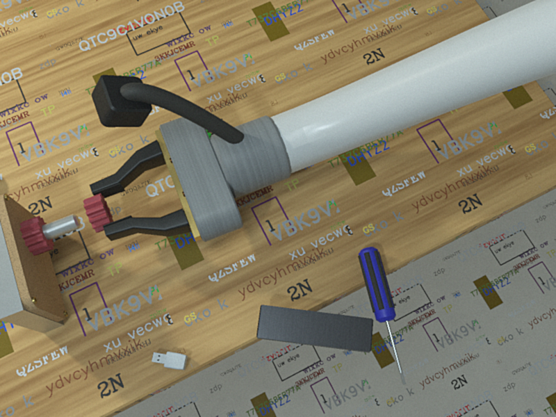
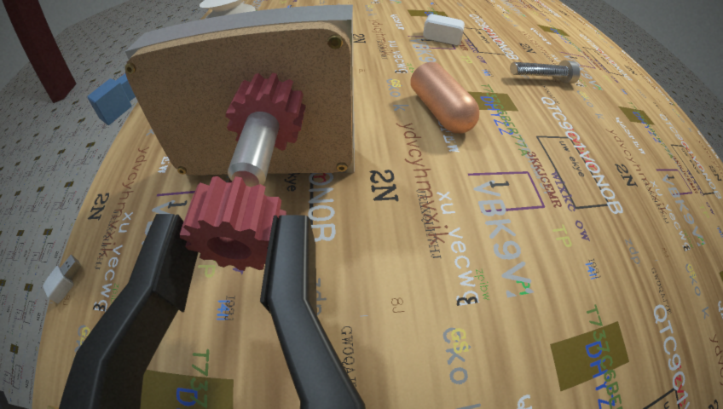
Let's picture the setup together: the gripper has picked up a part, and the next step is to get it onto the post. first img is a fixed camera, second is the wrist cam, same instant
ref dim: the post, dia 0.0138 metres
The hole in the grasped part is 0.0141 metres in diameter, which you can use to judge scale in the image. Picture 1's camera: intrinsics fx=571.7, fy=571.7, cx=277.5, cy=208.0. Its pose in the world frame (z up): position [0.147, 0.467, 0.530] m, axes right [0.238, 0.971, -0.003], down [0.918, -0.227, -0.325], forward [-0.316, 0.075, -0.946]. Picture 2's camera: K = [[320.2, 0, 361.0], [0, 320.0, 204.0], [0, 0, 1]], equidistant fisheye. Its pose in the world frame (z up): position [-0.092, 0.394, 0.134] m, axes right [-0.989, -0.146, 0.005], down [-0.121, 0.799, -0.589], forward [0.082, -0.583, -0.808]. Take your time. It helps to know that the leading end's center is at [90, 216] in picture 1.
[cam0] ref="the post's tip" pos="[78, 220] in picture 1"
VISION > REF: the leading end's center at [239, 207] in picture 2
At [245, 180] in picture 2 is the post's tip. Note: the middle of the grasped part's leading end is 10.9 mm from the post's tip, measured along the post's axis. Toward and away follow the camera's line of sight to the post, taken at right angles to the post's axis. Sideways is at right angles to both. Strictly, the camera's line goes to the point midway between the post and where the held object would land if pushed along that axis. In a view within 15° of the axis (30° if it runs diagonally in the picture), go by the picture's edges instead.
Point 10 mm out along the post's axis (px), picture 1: [89, 216]
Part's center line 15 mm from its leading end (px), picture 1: [107, 210]
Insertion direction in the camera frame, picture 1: [-0.93, 0.36, -0.12]
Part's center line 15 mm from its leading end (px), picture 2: [229, 248]
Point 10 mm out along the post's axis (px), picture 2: [238, 203]
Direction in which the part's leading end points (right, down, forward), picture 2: [0.00, -0.81, 0.59]
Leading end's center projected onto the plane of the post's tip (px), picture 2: [246, 182]
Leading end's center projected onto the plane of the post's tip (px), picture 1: [78, 220]

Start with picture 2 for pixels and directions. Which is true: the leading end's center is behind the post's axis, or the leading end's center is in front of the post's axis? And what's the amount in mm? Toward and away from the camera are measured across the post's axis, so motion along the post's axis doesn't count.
Behind, 1 mm

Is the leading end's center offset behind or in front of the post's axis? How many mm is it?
Behind, 1 mm
